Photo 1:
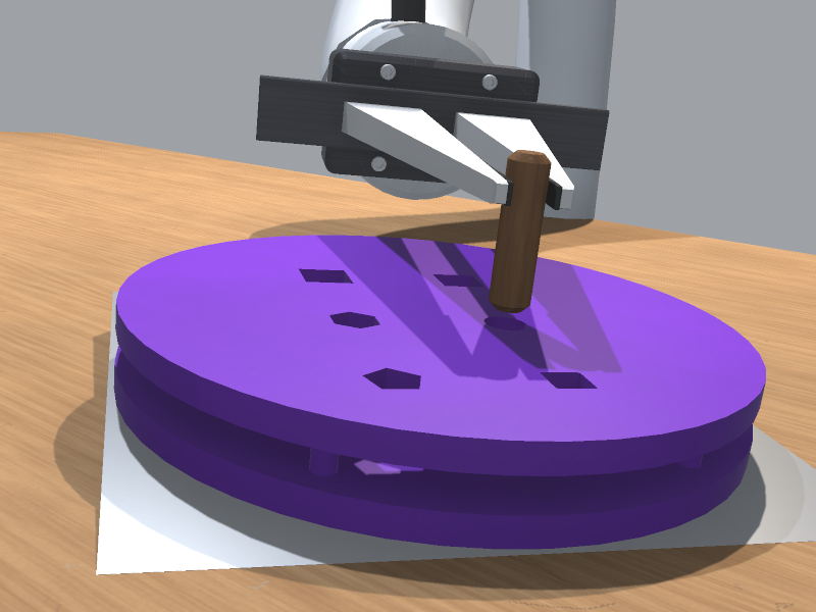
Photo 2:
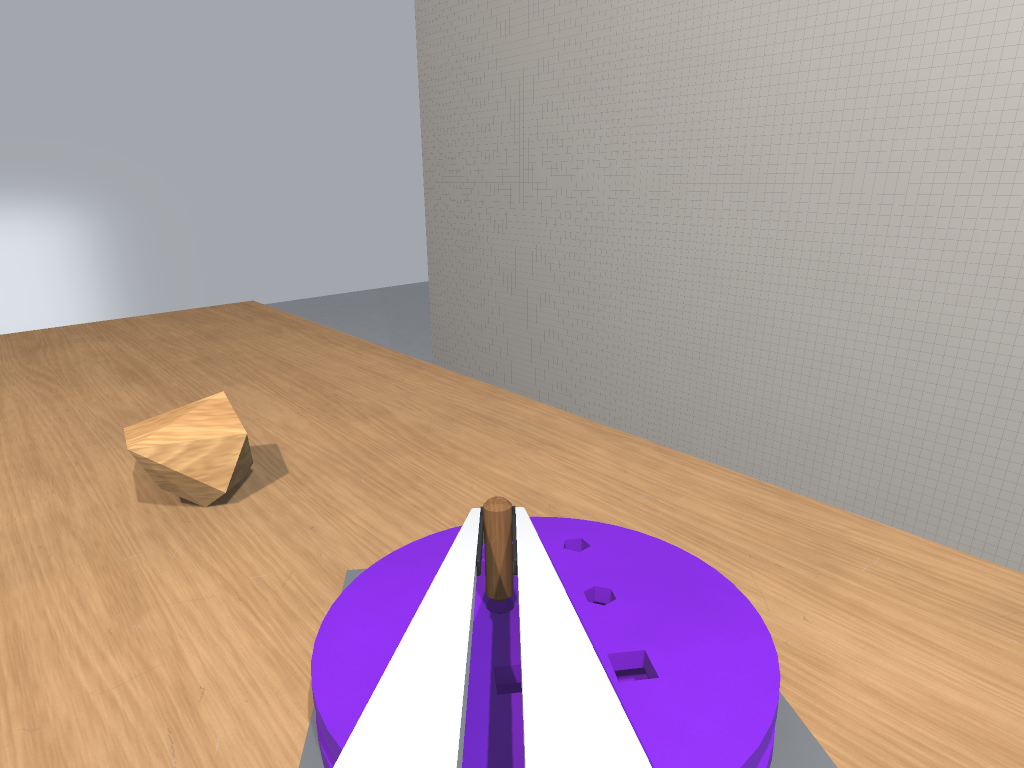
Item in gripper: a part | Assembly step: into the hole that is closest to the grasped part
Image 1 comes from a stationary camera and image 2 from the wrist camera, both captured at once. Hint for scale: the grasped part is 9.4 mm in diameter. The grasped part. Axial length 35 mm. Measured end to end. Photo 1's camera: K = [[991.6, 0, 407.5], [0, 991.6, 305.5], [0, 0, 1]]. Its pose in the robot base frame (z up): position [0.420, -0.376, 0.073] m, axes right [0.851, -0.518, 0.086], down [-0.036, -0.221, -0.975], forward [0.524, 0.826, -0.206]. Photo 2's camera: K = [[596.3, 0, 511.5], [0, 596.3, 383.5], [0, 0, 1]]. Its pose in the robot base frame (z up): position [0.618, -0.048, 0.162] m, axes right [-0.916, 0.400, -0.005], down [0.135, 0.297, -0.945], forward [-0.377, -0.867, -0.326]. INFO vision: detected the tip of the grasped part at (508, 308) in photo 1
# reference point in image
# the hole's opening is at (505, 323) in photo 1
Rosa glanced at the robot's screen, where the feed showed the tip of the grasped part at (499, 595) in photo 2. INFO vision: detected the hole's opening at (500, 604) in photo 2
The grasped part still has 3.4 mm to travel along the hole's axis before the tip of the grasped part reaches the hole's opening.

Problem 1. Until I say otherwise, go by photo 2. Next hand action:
It's lined up and straight, so slide it straight in.
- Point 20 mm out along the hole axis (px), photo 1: (517, 236)
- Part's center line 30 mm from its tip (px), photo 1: (527, 176)
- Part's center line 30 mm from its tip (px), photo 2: (497, 515)
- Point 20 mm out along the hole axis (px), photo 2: (499, 552)
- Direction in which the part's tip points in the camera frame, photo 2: [0.02, 0.97, 0.25]
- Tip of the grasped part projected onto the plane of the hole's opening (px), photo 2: (499, 604)
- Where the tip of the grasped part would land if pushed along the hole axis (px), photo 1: (506, 323)
